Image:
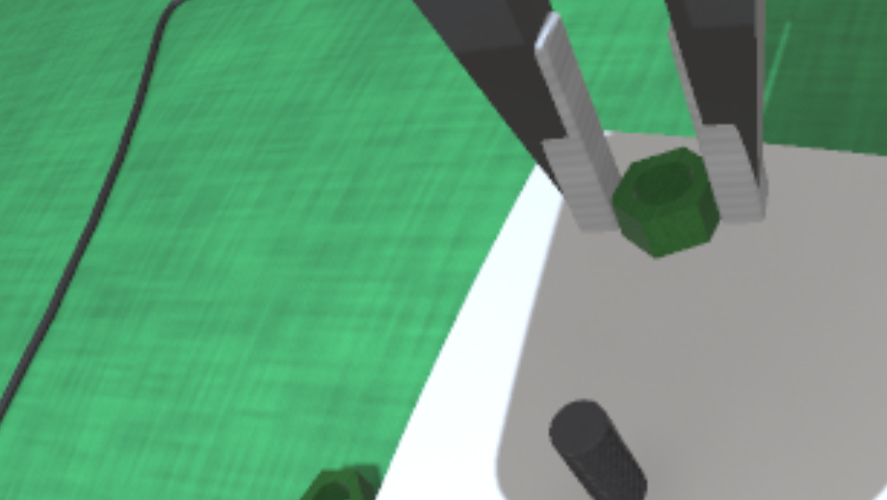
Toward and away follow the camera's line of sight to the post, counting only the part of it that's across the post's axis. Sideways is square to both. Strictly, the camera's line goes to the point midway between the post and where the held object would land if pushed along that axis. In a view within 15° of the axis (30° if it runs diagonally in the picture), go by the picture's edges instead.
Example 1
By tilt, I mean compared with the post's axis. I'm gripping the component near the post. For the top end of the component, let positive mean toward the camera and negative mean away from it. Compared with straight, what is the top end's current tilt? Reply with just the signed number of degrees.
-6

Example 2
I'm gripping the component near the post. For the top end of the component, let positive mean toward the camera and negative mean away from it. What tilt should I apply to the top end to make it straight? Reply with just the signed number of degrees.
6

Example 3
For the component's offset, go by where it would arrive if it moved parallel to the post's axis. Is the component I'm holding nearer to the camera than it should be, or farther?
It's farther than it should be.

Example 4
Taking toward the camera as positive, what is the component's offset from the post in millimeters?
-20 mm

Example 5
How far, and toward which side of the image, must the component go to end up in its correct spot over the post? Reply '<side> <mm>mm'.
left 23mm

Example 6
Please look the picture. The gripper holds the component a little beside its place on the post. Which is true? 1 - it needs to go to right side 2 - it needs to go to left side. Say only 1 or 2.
2
